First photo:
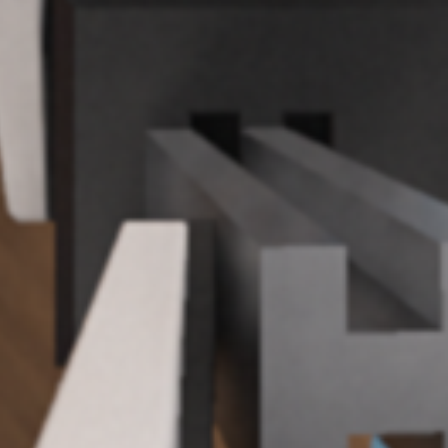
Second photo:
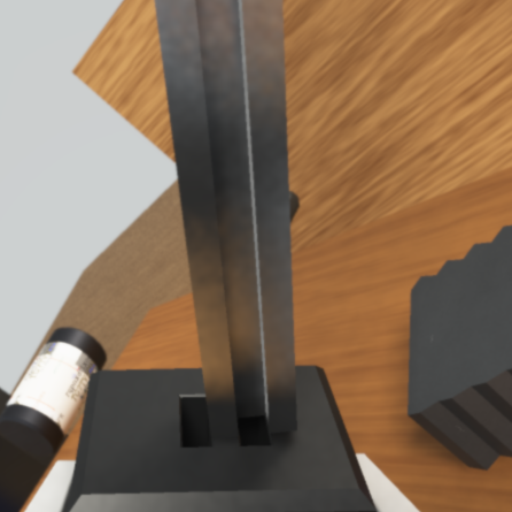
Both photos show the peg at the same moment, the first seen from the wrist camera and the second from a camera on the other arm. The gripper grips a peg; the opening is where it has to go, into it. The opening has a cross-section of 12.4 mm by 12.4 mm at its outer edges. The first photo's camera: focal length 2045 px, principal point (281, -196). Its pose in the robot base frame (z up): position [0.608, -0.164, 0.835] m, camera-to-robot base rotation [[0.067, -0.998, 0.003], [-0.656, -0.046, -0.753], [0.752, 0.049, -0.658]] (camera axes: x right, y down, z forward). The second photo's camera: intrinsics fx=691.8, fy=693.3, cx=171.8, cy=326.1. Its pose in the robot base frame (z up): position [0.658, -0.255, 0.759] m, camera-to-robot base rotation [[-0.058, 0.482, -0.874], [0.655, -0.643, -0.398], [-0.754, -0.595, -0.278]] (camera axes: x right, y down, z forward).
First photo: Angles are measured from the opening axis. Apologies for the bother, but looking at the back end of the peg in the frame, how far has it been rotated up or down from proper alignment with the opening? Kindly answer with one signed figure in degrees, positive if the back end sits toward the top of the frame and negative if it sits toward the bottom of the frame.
+5.5°

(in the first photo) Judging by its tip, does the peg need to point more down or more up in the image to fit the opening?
up

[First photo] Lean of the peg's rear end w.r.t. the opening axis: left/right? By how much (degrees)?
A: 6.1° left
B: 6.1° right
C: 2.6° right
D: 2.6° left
B

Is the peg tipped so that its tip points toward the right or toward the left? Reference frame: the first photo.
Its tip points toward the left.

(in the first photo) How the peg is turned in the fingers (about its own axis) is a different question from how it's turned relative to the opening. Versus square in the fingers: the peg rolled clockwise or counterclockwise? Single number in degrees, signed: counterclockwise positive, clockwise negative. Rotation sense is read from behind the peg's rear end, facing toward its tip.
+0.3

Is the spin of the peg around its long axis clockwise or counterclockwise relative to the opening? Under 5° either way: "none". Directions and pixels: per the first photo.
none

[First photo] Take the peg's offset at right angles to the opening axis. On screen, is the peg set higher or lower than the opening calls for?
lower

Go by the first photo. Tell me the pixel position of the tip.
(215, 200)

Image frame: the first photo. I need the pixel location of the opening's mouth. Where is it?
(260, 186)

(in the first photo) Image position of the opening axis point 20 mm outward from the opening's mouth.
(262, 233)

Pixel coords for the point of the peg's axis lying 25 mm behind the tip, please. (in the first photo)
(246, 232)

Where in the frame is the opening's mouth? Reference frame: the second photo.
(223, 418)

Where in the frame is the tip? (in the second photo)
(249, 406)

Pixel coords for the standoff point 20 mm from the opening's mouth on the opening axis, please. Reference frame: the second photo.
(225, 297)

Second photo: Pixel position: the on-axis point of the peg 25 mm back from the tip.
(237, 259)

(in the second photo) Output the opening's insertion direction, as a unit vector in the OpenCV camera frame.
[0.02, 0.88, 0.48]

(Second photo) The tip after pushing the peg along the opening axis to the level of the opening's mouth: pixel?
(249, 414)

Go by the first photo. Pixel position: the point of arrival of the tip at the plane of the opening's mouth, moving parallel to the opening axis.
(215, 197)
